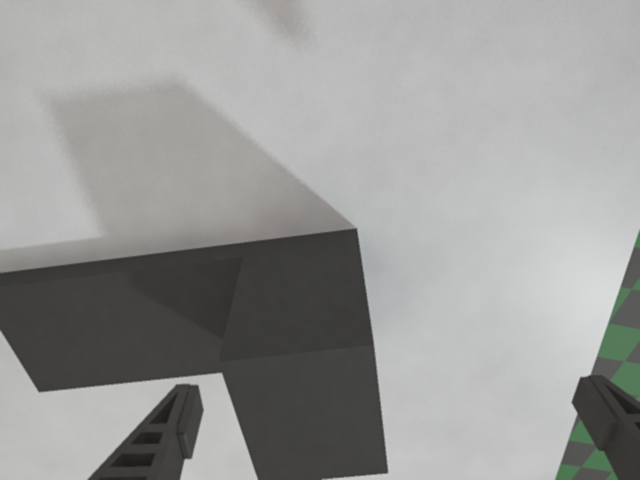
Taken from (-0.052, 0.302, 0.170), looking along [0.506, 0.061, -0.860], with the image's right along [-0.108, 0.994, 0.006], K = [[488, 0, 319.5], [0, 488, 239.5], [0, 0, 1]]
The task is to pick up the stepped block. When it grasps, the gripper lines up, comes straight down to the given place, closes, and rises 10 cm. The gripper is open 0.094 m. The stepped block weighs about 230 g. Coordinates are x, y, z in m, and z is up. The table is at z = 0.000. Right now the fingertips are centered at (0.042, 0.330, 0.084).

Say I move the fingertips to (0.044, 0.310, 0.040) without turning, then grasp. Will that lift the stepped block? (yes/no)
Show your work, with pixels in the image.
Open fingertips: (166, 293) and (451, 286)
Their height above the table: 0.040 m
Way in: clear.
The fingers overlap it by 0.027 m from their tips.
Width at the pads: 0.043 m
Once gripped, the pads press on it about 5° from head-on.
Weight: about 230 g
Center of mass: (254, 339), 0.038 m horizontally from the middle of where it's gripped
The pads can hold that.
Answer: yes

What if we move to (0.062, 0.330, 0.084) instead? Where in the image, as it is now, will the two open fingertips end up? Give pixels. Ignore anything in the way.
(202, 448) and (546, 441)
